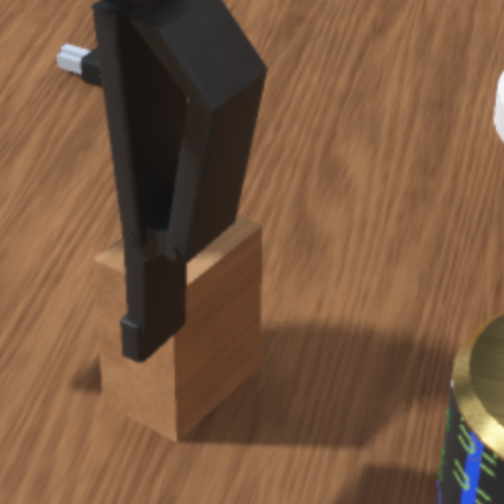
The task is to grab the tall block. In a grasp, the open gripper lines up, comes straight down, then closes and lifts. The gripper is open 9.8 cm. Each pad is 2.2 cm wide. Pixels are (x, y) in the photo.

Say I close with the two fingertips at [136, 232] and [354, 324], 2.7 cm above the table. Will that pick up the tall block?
No
